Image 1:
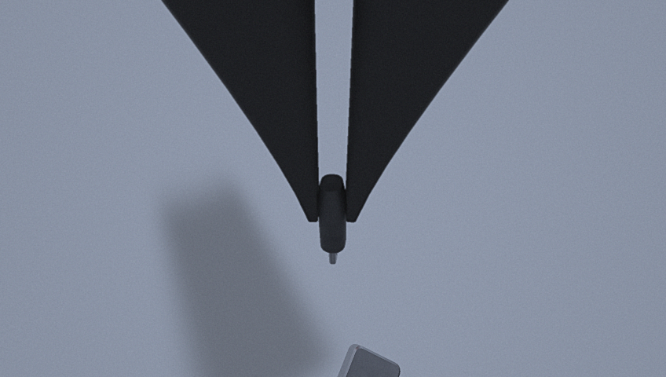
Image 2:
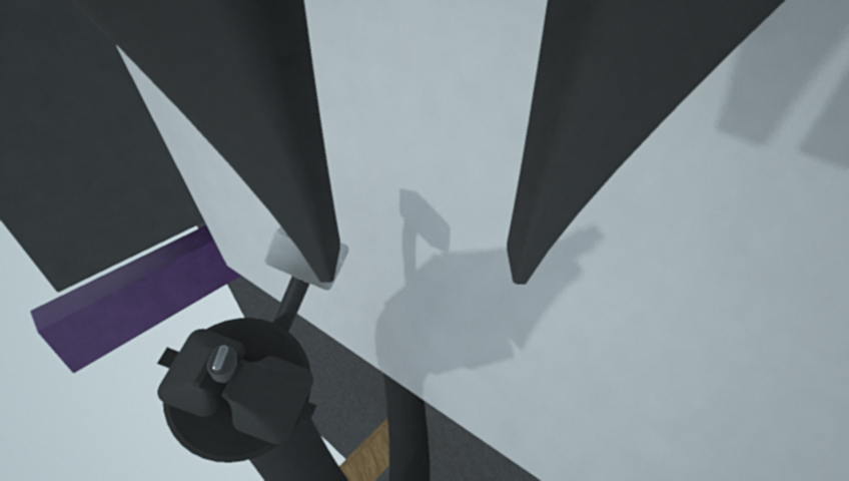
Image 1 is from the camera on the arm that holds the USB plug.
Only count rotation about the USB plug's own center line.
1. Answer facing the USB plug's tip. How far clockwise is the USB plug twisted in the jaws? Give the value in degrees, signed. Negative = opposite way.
-9
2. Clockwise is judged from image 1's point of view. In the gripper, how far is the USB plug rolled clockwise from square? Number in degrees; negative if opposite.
9
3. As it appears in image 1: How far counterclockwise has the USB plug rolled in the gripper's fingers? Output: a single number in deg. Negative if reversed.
-9
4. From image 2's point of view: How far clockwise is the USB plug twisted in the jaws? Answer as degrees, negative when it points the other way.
-9
